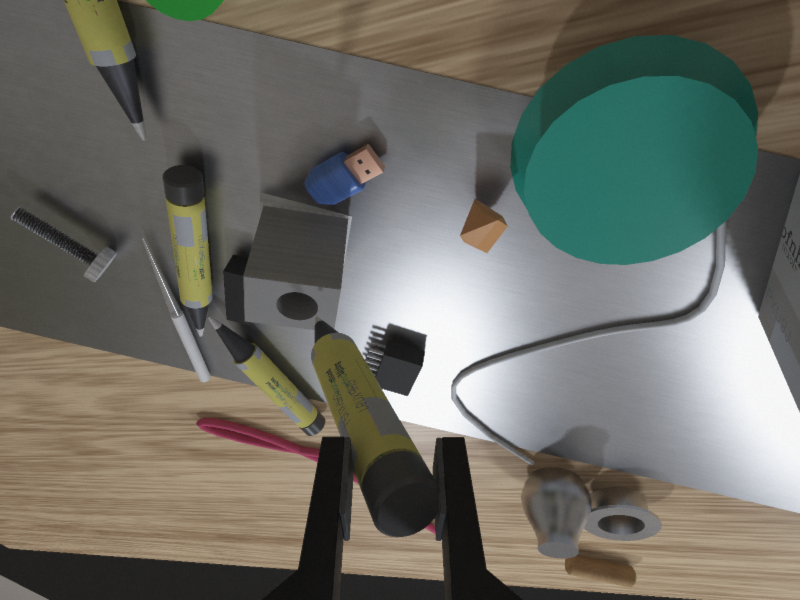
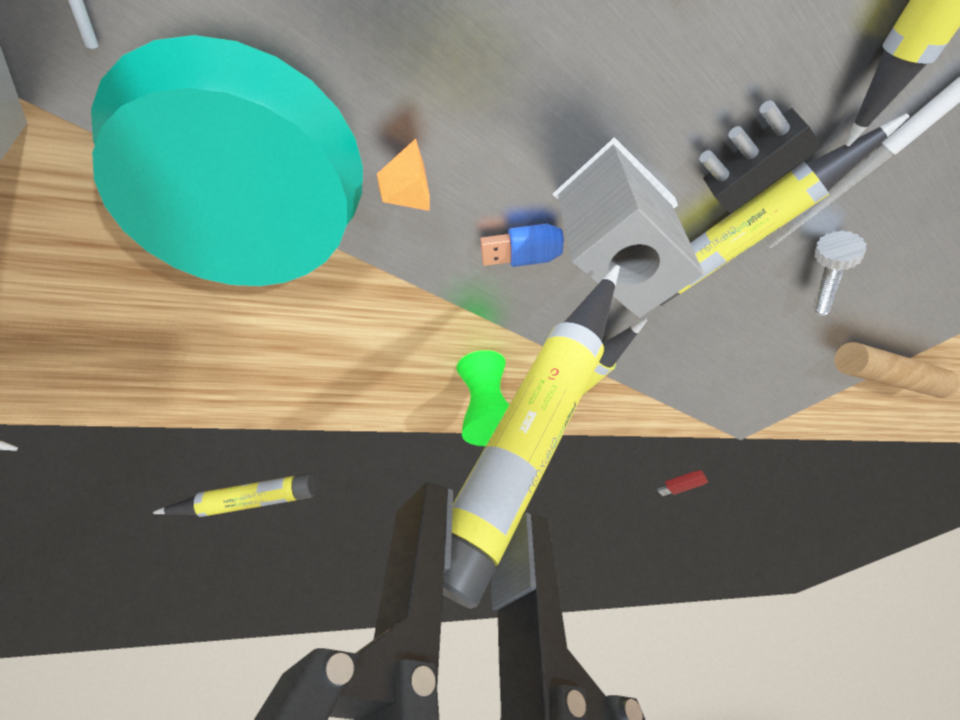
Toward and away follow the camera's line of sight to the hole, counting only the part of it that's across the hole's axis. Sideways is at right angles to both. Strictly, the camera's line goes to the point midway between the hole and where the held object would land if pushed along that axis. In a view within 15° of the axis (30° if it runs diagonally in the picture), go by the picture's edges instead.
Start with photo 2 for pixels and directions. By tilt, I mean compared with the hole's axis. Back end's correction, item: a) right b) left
a

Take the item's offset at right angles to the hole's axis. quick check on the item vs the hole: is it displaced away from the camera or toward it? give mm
toward the camera, 7.2 mm

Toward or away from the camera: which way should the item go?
Away from the camera

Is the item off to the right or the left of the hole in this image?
The left

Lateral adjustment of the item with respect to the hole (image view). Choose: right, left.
Right
